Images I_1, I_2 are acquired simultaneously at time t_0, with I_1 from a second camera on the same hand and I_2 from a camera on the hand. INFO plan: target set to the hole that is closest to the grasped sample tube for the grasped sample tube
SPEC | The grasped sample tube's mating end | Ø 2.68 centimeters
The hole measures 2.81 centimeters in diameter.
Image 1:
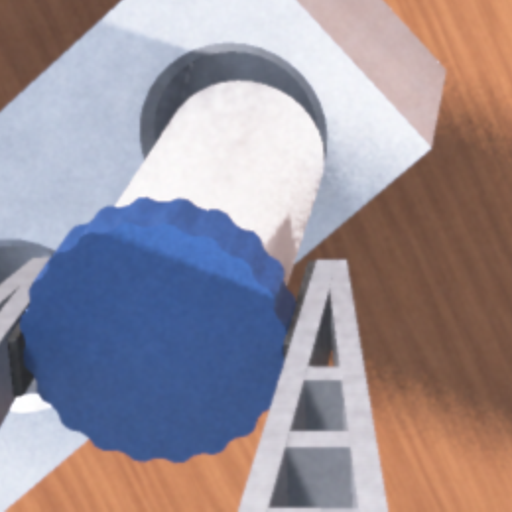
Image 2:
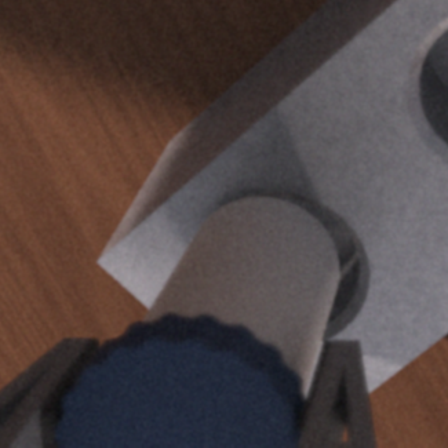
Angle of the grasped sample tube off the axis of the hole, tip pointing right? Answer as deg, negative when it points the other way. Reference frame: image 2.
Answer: 2

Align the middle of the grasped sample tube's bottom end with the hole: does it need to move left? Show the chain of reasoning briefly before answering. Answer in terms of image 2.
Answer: Tip at (265, 265), hole at (281, 272)
Gap along the axis ≈ 2.2 mm
Pushed straight in, it lands at (267, 259)
Its miss has a component of 17.5 px left
Scale that way ≈ 5.58 px/mm
Offset = 17.5 / 5.58 = 3.1 mm
Final answer: no

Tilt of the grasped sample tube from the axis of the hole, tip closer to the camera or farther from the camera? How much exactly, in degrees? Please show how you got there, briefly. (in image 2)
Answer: Tip at (265, 265)
50 mm back along its center line: (199, 411)
If it were straight, that would be at (203, 440)
The difference has a component of 25.5 px closer to the camera
At about 5.87 px/mm, that's 25.5 / 5.87 = 4.3 mm
Its back end leans asin(4.3 / 50) = 5° that way, so its tip points farther from the camera
Final answer: farther, 5 degrees

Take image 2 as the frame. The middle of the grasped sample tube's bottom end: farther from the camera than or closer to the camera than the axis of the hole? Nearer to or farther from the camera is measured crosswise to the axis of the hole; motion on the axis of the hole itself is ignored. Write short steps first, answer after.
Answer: Image 2: tip at (265, 265), hole at (281, 272)
Image 1: tip at (245, 154), hole at (233, 135)
Let g be the gap along the axis, d the offset away from image 2's camera, and s the offset to the right in image 2
s ≈ -3.1 mm
In image 2 it looks -0.4 mm out along the axis: 0.52 g + 0.86 d + 0.01 s = -0.4
In image 1 it looks 1.5 mm out along the axis: 0.35 g - 0.9 d + 0.25 s = 1.5
Solving: g = 2.1 mm, d = -1.7 mm
Final answer: closer

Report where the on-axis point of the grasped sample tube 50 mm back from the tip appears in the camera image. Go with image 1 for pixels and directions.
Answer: (174, 303)

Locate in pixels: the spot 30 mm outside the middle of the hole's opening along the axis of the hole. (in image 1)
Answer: (191, 193)

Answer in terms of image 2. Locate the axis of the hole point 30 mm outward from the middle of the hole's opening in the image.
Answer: (250, 367)

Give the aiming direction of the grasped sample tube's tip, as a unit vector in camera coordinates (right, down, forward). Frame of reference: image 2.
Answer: [0.04, -0.27, 0.96]

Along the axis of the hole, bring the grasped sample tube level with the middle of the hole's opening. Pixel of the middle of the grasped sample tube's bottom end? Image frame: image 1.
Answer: (247, 150)

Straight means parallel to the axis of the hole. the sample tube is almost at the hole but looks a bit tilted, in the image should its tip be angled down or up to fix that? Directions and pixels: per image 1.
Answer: its tip should be angled down.

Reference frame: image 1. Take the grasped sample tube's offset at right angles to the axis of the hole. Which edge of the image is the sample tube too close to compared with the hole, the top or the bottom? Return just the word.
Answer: bottom
